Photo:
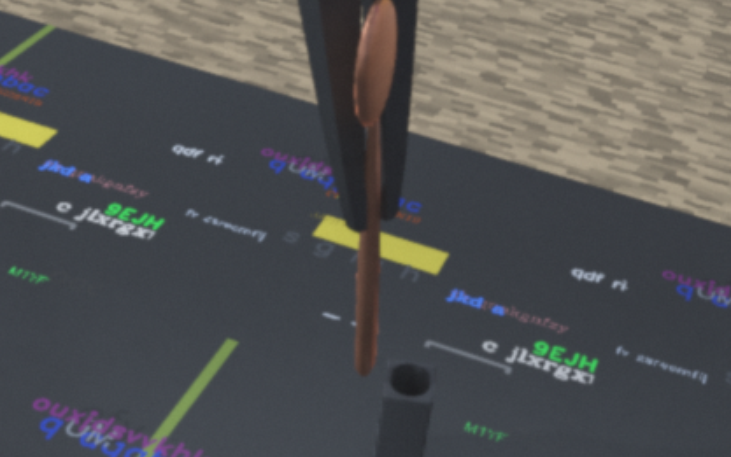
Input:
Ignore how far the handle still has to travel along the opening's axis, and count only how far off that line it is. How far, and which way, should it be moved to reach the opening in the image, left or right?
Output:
16.1 mm right
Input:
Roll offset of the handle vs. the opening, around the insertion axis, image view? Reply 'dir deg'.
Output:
cw 16
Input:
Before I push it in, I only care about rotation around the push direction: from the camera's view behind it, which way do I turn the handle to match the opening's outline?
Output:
Counterclockwise
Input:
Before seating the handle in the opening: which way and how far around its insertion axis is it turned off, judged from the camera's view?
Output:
clockwise 16°
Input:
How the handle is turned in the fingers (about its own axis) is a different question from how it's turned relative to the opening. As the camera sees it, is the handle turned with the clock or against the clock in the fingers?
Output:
against
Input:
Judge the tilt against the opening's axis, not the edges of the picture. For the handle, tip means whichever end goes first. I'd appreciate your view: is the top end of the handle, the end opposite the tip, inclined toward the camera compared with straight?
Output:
Yes
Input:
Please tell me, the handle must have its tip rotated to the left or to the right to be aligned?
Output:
To the left.
